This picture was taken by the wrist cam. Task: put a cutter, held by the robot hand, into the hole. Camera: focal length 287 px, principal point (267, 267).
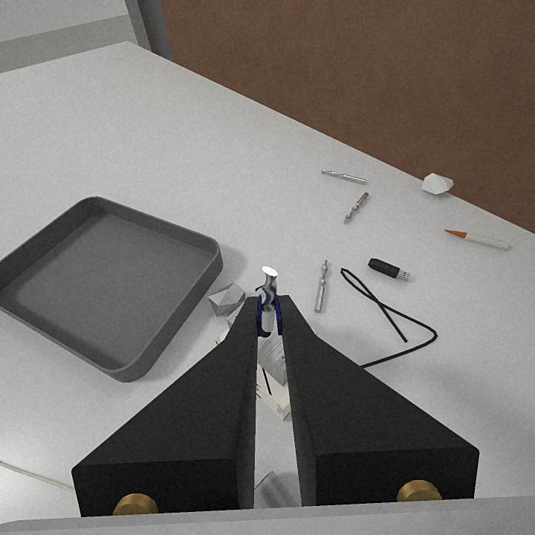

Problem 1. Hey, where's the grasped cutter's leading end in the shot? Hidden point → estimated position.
(268, 326)
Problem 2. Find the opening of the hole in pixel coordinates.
(265, 332)
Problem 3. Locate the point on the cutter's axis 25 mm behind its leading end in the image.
(268, 311)
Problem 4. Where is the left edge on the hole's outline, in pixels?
(259, 332)
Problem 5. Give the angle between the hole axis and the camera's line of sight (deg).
25
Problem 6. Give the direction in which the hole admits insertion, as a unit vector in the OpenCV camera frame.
[0.03, 0.61, 0.80]
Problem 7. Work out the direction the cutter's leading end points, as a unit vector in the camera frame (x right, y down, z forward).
[-0.01, 0.53, 0.85]
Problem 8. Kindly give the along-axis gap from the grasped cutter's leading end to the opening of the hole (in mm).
13.4
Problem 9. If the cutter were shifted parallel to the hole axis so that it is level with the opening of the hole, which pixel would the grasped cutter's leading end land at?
(268, 335)
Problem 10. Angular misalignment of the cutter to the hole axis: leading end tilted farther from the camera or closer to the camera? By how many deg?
5° farther
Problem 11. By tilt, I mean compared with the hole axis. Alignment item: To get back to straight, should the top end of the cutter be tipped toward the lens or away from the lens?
The top end should be tipped 5° away from the lens.
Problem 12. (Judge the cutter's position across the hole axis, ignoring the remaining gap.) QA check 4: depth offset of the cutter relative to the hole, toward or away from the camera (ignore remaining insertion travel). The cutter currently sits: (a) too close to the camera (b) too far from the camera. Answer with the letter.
a
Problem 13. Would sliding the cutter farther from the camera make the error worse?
No
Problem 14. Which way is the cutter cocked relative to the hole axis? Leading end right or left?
Left
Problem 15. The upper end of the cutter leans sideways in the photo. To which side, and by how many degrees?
Right, 2°
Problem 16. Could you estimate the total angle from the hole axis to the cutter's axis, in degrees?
5
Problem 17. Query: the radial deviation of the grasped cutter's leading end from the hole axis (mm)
3.5
